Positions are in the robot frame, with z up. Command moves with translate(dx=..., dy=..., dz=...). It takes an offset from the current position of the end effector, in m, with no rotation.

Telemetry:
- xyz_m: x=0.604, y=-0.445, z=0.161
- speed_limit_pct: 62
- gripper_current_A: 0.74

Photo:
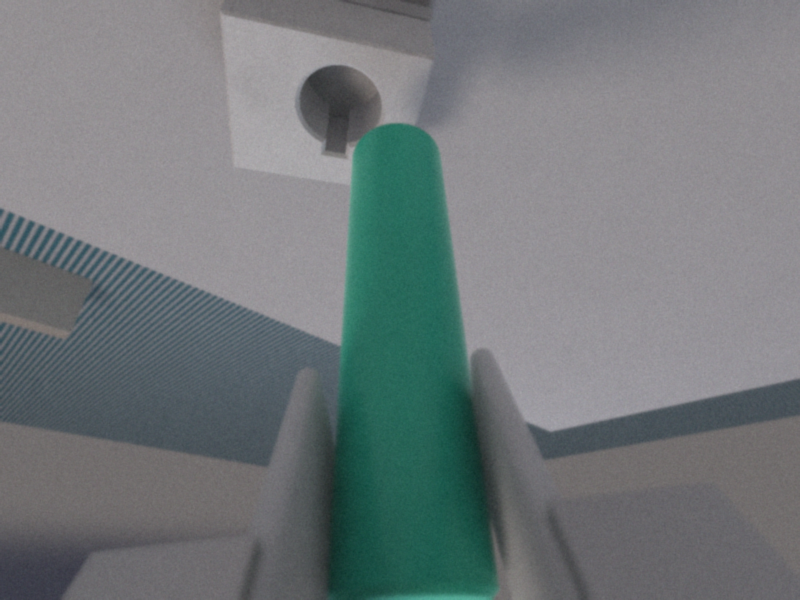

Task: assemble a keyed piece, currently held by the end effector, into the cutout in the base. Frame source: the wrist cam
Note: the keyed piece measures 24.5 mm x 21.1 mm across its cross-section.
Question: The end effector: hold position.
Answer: translate(dx=0.000, dy=0.000, dz=0.000)
